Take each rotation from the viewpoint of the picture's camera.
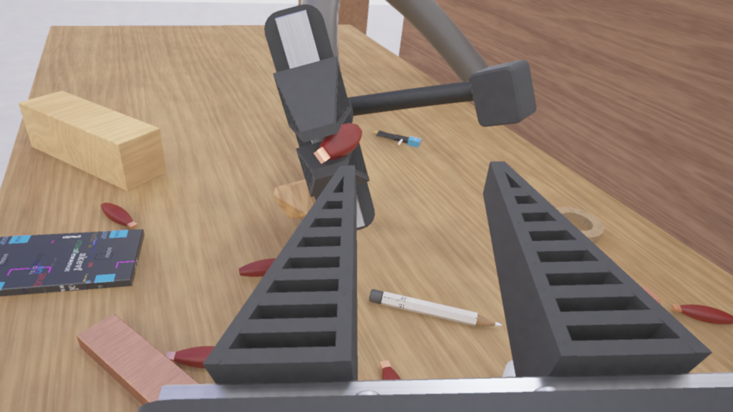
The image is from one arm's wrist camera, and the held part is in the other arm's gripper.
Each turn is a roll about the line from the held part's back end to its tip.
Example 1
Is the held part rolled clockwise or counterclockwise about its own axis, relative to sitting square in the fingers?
counterclockwise
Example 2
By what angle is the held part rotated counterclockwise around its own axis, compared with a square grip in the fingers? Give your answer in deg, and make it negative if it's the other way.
+22
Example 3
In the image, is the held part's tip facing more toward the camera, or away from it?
toward
